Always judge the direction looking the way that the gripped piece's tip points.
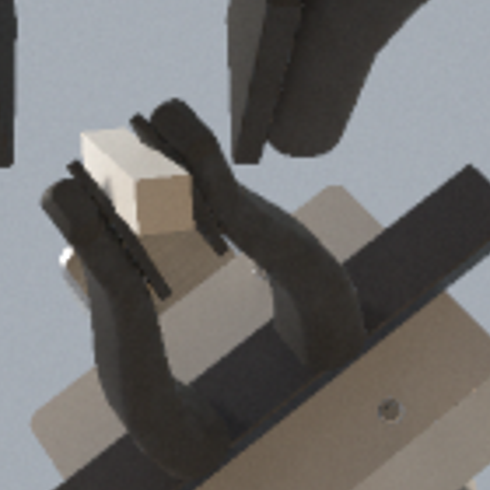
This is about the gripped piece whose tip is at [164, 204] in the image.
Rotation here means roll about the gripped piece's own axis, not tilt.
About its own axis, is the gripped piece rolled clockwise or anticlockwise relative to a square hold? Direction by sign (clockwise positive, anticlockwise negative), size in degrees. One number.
-31
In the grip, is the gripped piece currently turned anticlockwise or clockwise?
anticlockwise
